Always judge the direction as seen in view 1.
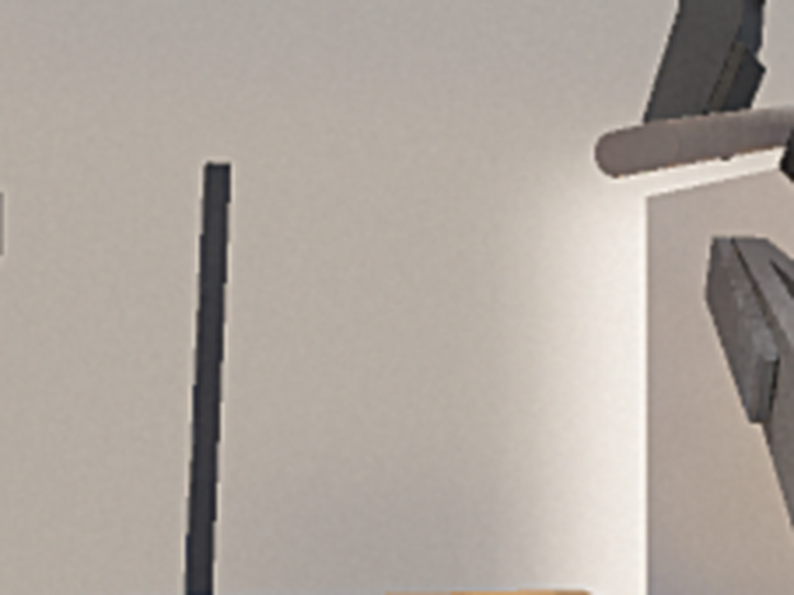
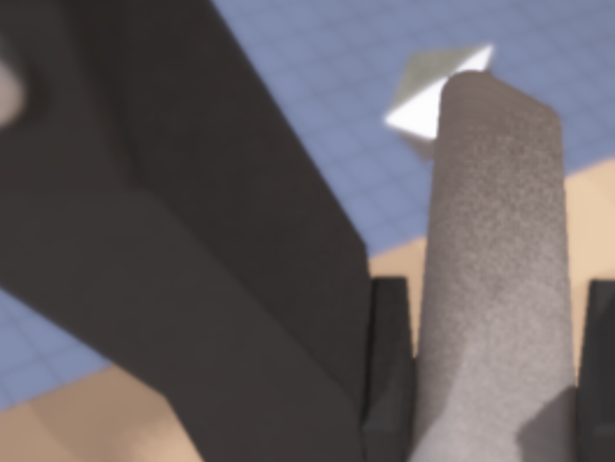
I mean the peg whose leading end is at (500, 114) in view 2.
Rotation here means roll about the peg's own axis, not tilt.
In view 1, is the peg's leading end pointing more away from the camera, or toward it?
Toward

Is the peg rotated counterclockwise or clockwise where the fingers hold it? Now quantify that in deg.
29.6° counterclockwise

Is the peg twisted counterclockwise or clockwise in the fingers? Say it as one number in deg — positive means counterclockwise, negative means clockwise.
29.6
